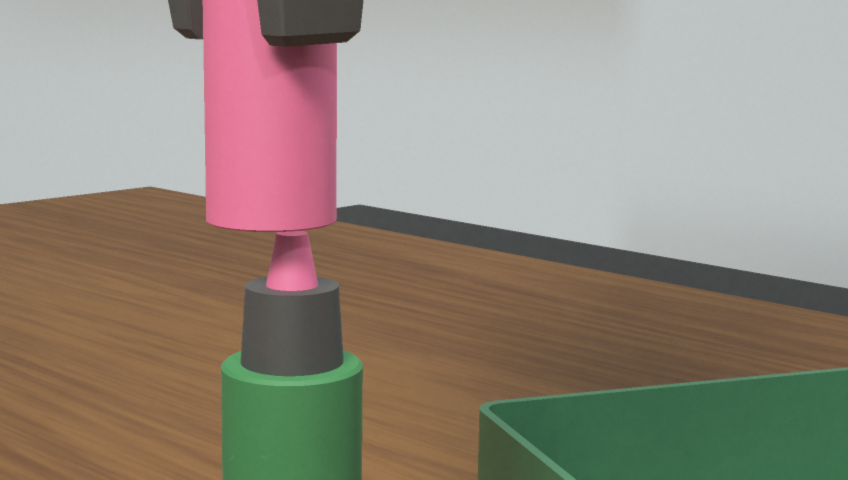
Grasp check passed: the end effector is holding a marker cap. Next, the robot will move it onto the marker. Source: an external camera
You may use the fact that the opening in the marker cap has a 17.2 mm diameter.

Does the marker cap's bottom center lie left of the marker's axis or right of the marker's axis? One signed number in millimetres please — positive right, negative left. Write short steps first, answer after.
Bottom at [271, 220], marker at [292, 233]
Gap along the axis ≈ 1.7 mm
Pushed straight on, it lands at [271, 231]
Its miss has a component of 20.4 px left
Scale that way ≈ 6.61 px/mm
Offset = 20.4 / 6.61 = 3.1 mm
So: -3.1
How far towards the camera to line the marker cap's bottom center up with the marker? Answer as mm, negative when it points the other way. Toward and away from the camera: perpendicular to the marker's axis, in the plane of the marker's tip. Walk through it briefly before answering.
Bottom at [271, 220], marker at [292, 233]
Gap along the axis ≈ 1.7 mm
Pushed straight on, it lands at [271, 231]
Its miss has a component of 1.1 px away from the camera
Scale that way ≈ 1.21 px/mm
Offset = 1.1 / 1.21 = 0.9 mm
So: 0.9
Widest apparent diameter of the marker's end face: 31 px
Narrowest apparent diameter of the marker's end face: 6 px
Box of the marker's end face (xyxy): [276, 230, 307, 235]
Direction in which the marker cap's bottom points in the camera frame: [-0.02, 0.98, 0.18]
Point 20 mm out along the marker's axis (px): [291, 101]
